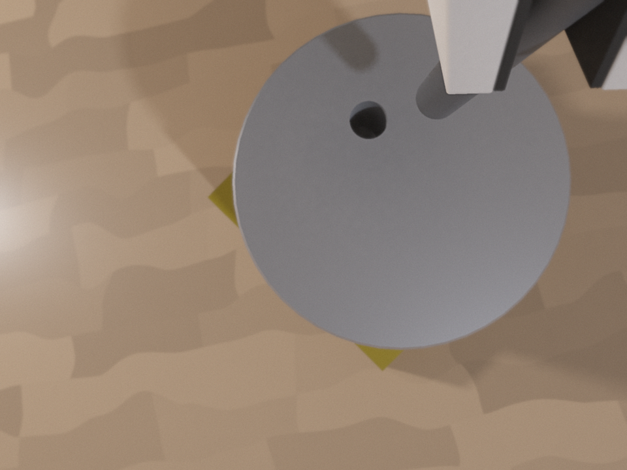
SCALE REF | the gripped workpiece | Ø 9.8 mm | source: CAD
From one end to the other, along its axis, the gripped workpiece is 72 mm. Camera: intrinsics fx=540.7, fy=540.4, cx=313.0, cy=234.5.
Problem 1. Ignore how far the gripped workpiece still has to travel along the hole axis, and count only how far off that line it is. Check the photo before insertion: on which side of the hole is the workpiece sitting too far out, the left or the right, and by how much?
The right, 13.8 mm
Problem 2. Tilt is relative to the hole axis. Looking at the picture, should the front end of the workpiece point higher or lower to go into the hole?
lower
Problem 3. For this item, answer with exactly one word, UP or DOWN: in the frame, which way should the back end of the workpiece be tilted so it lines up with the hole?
UP
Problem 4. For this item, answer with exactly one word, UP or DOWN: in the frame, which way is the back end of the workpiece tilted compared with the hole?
DOWN
